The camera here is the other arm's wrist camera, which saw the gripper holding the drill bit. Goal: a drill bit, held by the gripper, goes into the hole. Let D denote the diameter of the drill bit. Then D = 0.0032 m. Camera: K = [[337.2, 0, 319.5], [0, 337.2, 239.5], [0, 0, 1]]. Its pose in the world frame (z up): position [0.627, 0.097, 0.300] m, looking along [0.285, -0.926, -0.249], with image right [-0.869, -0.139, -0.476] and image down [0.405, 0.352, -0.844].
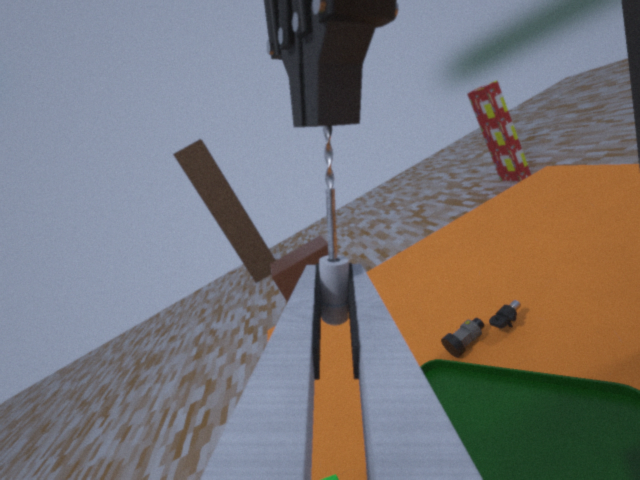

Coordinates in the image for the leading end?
(333, 258)

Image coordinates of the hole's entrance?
(333, 259)

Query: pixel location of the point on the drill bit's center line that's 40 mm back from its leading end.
(328, 141)

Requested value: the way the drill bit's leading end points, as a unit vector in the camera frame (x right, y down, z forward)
[0.05, 0.98, 0.19]

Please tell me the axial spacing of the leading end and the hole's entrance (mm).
0.3 mm

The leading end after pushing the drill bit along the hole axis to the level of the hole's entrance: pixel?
(333, 259)

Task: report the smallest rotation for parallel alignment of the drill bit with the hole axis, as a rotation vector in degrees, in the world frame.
[-6, -2, -3]

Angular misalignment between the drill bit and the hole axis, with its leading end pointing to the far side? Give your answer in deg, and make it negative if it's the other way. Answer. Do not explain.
-6.7

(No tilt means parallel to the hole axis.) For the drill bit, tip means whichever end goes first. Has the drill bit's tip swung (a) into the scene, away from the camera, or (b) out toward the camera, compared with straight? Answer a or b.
b

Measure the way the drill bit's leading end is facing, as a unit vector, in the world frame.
[0.41, 0.16, -0.90]

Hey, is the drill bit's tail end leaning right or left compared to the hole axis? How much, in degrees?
left, 1.1°
